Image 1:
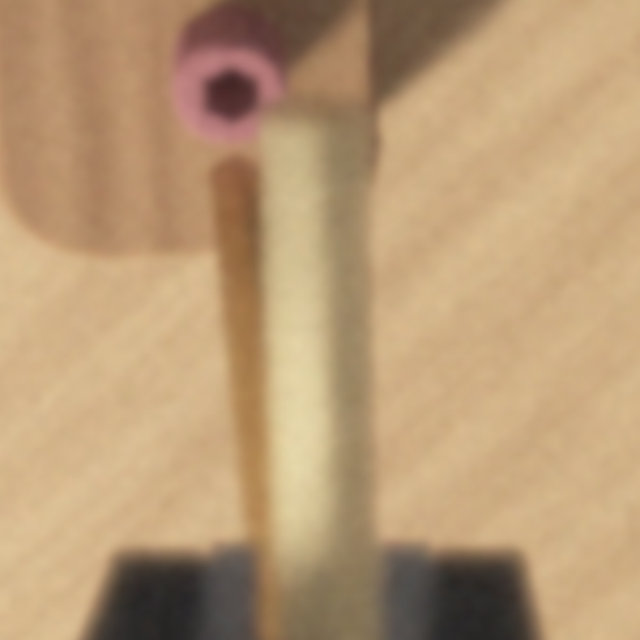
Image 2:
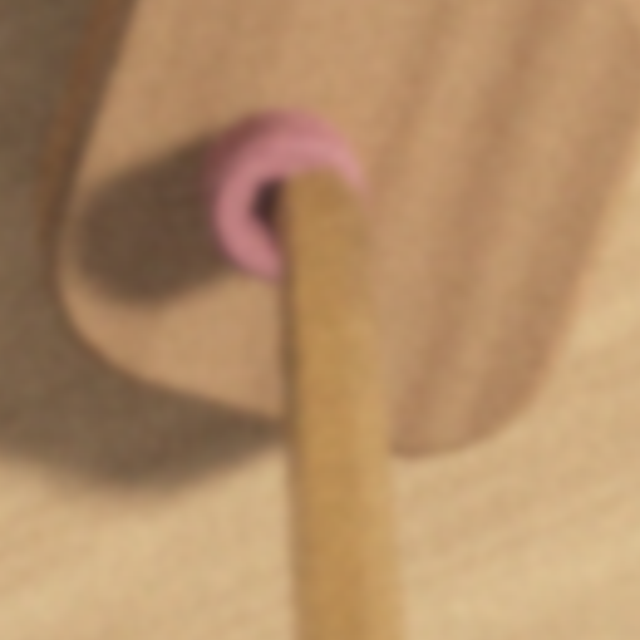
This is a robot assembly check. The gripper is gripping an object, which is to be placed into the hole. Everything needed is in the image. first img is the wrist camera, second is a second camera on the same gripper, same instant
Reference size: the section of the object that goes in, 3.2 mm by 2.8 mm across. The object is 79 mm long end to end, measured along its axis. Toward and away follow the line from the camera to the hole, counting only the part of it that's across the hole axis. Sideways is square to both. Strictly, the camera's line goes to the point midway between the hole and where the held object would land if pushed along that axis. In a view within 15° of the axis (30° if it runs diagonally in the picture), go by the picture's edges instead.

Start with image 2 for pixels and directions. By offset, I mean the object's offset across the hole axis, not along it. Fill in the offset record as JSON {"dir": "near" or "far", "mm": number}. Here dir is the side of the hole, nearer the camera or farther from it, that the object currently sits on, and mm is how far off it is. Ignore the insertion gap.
{"dir": "near", "mm": 1.7}
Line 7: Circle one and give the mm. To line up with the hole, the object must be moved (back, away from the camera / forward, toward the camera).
Back, away from the camera, 1.7 mm
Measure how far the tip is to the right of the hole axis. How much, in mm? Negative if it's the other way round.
+1.2
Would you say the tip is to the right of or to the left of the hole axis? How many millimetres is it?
1.2 mm right
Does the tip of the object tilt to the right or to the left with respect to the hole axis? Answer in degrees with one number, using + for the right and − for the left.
+6
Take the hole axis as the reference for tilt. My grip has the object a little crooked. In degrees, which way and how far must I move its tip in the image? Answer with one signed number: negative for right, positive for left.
6°
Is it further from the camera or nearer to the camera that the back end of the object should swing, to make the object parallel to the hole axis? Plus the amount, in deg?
7 deg nearer
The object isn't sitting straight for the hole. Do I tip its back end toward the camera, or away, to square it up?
Toward
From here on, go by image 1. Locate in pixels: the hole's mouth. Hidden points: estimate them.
[231, 95]
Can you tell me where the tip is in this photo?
[236, 182]
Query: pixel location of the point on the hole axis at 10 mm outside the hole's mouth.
[236, 184]
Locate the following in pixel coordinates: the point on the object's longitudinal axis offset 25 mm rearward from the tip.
[259, 360]
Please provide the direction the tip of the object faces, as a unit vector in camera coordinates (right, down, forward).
[-0.11, -0.22, 0.97]
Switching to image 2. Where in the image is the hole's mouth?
[288, 212]
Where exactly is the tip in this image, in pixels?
[319, 200]
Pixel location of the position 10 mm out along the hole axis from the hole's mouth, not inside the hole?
[313, 284]
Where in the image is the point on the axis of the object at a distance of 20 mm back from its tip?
[335, 443]
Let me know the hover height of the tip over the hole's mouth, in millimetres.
5.8
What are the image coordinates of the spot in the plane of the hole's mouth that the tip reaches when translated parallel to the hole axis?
[305, 161]
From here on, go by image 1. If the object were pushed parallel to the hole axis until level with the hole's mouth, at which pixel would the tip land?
[233, 131]
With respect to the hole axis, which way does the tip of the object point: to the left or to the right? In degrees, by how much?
1 deg left
